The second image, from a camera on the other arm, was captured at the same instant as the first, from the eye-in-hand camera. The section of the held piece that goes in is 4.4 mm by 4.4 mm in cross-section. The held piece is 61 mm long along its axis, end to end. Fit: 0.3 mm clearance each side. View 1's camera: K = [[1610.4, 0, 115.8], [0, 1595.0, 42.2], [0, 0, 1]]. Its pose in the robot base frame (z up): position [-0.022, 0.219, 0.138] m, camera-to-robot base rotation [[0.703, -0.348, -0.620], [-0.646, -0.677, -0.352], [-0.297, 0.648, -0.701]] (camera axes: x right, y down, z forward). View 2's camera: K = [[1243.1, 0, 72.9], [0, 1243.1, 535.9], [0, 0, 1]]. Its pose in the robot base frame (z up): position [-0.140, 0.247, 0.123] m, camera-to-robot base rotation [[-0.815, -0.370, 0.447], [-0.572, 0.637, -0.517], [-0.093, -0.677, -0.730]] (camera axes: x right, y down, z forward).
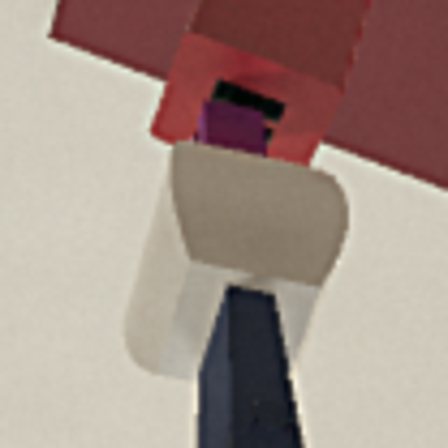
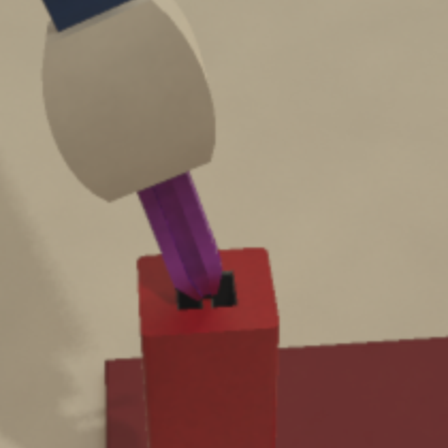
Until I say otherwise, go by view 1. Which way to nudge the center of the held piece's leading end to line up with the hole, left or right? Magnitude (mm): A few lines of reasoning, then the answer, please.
Tip at [224, 113], hole at [242, 114]
Gap along the axis ≈ 0.6 mm
Pushed straight in, it lands at [226, 108]
Its miss has a component of 17.0 px left
Scale that way ≈ 13.49 px/mm
Offset = 17.0 / 13.49 = 1.3 mm
Answer: Right, 1.3 mm
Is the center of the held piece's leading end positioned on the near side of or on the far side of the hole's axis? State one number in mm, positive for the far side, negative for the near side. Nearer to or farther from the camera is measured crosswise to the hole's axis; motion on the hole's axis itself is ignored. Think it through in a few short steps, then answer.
View 1: tip at [224, 113], hole at [242, 114]
View 2: tip at [206, 292], hole at [205, 290]
Let g be the gap along the axis, d the offset away from view 1's camera, and s the offset to the right in view 1
s ≈ -1.3 mm
In view 1 it looks 0.4 mm out along the axis: 0.72 g + 0.69 d + 0.01 s = 0.4
In view 2 it looks 0.1 mm across the axis (right is positive): 1.0 d - 0.08 s = 0.1
Solving: g = 0.6 mm, d = 0.0 mm
Answer: 0.0
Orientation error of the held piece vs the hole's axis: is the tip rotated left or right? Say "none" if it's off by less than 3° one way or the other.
Left
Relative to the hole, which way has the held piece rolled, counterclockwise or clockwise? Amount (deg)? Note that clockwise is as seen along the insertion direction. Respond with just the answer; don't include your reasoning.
Counterclockwise, 3°
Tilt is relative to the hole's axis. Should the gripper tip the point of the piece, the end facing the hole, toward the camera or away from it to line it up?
Toward the camera
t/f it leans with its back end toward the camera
true
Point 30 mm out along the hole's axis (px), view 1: [123, 444]
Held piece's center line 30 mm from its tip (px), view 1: [239, 375]
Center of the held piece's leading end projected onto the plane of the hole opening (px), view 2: [206, 298]
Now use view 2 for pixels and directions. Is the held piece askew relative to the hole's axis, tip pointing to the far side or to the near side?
Near side
